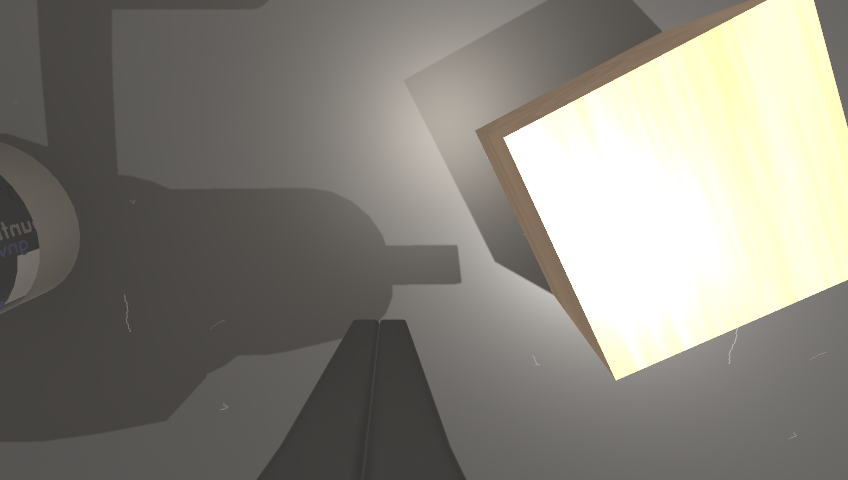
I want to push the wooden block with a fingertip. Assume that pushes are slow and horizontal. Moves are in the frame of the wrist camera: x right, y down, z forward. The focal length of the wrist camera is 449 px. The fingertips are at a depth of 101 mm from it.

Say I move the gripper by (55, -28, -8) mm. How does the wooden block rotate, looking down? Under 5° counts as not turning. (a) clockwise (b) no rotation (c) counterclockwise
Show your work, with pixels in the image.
The push goes from (381, 342) to (645, 215).
In the image, it goes mostly right.
The center of mass is at (642, 185). Projected to the push's height, it's at (681, 197).
The push's line passes through the center of mass.
Pushing right, through the center of mass, slides it with almost no turn.
Answer: b

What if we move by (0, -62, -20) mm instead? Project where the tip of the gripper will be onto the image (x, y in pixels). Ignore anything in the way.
(371, 23)

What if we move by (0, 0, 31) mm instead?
(391, 318)
